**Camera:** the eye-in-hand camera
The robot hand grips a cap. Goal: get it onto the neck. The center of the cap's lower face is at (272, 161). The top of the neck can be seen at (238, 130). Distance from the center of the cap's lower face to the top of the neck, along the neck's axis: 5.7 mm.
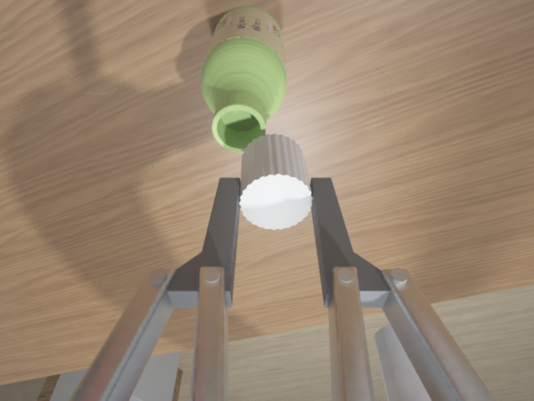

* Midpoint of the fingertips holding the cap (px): (275, 186)
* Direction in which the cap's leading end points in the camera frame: [-0.03, -0.65, 0.76]
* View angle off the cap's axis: 34°
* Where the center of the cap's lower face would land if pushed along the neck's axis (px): (272, 153)
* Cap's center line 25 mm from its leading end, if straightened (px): (273, 200)
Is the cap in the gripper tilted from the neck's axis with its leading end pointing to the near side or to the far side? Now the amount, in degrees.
Far side, 3°
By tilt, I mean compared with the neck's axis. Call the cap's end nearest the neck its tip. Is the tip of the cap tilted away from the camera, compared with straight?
Yes
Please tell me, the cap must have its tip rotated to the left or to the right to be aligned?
To the right.
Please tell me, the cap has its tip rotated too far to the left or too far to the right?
Too far to the left.
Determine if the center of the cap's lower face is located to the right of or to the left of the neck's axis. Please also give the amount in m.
Right, 0.0151 m
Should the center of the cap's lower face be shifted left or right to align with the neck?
Left
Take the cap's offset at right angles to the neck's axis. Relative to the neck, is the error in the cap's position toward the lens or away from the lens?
Away from the lens
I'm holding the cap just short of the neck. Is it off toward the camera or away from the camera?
It's off away from the camera.
